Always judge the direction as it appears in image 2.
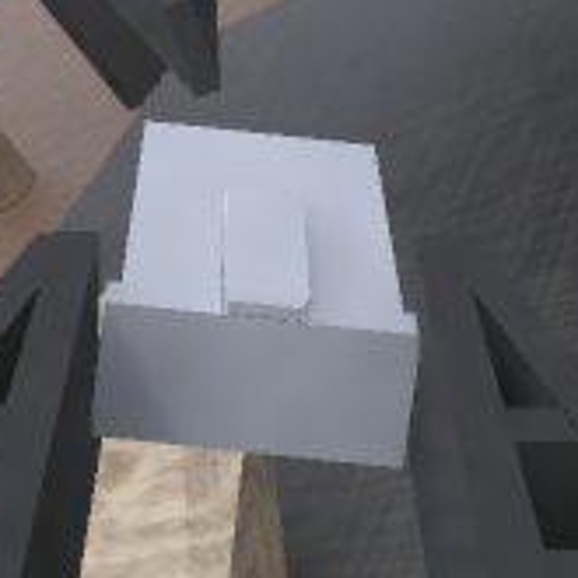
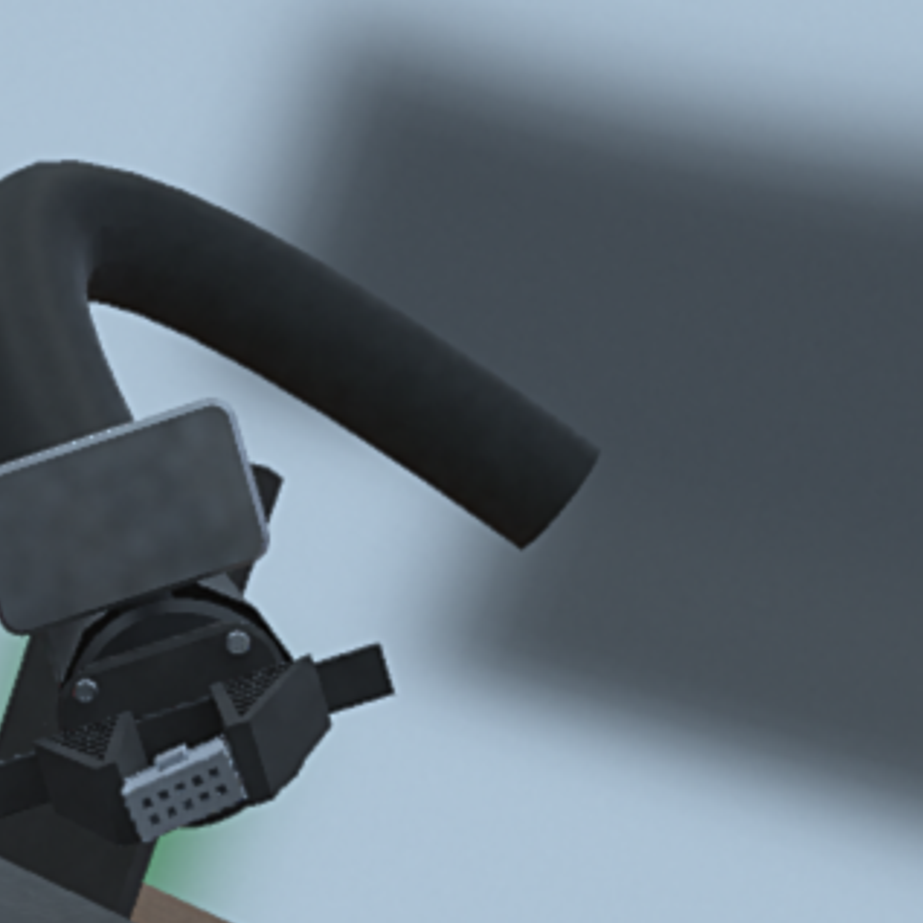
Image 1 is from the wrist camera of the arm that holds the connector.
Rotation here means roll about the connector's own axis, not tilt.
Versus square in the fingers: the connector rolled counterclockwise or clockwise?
counterclockwise
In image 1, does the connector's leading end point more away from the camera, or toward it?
away
